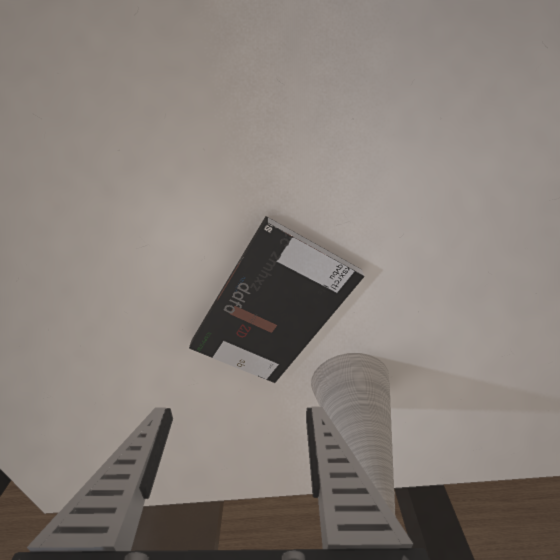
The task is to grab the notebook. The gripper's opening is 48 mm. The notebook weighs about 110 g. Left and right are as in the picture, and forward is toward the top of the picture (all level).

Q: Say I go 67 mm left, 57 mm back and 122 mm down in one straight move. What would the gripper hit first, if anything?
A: Nothing
